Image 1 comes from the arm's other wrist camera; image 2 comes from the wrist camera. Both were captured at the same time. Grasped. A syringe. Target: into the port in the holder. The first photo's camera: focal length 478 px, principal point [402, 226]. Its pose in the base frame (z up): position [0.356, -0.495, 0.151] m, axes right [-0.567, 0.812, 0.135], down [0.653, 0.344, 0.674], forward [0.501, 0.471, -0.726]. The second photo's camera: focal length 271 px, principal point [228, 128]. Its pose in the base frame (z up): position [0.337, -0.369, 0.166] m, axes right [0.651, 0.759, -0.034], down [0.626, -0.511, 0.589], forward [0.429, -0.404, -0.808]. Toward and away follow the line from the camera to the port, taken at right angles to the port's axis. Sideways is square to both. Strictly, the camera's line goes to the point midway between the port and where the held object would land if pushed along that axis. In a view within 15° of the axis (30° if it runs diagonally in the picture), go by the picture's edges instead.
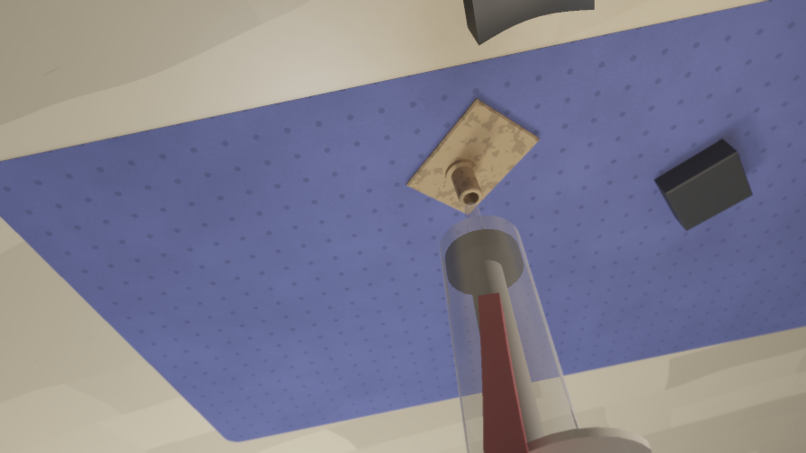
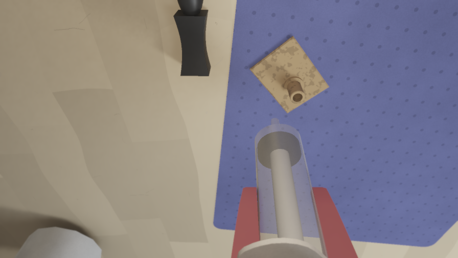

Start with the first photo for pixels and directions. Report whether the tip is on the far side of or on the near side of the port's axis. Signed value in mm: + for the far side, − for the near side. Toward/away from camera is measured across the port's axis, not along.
-16.2
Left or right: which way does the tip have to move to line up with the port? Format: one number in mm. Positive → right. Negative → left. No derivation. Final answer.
1.0
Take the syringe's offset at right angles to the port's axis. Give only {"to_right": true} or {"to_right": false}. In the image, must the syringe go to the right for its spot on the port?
{"to_right": true}
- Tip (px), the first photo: [471, 207]
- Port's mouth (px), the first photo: [471, 198]
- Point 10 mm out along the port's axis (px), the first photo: [477, 216]
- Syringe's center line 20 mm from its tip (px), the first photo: [481, 254]
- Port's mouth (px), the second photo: [297, 97]
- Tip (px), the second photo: [274, 120]
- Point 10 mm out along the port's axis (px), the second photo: [300, 106]
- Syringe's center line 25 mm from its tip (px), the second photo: [279, 153]
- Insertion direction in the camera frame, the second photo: [0.03, -0.59, 0.81]
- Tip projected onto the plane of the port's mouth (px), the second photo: [271, 101]
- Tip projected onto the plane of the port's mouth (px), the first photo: [456, 167]
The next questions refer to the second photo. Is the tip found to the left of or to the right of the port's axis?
Left
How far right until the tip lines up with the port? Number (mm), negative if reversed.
16.1
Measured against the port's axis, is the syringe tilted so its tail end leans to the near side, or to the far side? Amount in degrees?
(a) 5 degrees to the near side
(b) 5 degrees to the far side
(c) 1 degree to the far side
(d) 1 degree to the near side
b
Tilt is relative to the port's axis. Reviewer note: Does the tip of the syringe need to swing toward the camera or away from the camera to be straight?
The tip needs to swing 5° away from the camera.
